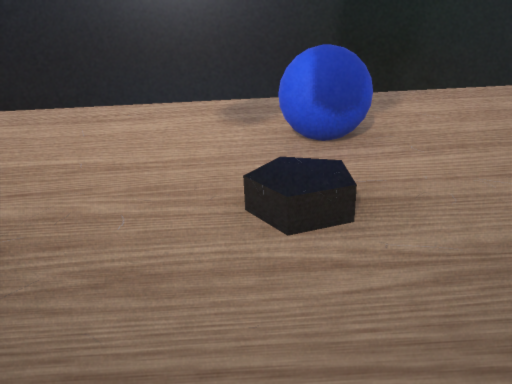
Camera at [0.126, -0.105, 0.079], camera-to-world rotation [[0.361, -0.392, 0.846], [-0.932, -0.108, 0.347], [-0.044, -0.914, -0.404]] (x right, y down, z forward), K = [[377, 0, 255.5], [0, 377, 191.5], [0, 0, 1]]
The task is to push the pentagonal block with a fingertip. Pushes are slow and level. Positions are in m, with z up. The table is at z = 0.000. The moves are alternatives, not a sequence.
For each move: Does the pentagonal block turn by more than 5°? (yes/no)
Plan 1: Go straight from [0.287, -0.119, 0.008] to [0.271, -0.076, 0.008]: yes
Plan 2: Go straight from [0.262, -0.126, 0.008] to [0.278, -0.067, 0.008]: no
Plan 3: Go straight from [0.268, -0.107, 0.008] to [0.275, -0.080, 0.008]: no
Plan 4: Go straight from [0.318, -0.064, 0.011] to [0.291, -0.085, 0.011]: yes
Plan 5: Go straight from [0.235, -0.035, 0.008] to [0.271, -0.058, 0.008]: no
